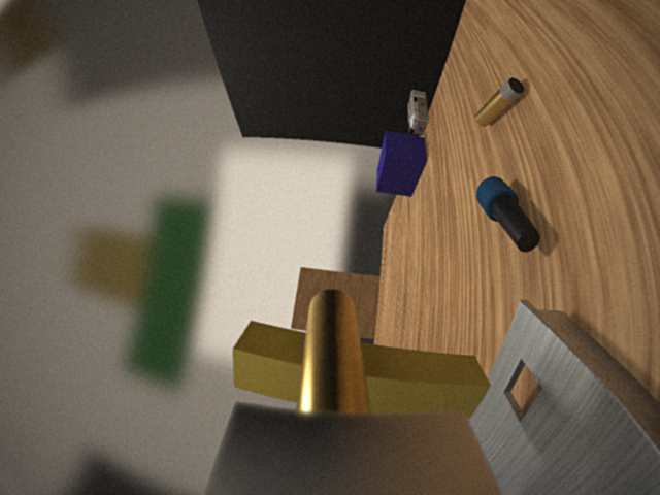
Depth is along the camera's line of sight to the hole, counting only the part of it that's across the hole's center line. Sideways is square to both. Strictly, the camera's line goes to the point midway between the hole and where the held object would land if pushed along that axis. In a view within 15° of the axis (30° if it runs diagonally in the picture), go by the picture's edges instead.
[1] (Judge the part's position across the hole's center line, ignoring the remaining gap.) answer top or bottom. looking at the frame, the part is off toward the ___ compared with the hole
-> top
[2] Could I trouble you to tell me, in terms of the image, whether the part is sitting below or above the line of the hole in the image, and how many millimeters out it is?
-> Above, 2.1 mm
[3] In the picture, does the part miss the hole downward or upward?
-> It misses upward in the picture.
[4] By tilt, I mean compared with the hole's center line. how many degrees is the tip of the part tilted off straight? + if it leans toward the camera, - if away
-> -2°
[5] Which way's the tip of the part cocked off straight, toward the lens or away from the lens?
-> Away
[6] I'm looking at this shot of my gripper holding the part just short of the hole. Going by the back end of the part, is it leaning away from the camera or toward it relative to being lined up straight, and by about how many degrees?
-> Toward the camera, 2°
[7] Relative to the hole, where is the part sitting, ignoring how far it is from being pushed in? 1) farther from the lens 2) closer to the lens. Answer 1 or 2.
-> 1
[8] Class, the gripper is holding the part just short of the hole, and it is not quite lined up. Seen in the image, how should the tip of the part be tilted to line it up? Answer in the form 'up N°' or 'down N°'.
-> up 3°
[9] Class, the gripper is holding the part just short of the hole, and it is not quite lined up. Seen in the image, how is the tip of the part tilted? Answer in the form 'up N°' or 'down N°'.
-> down 3°
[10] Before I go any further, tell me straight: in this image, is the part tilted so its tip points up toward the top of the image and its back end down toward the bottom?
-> No
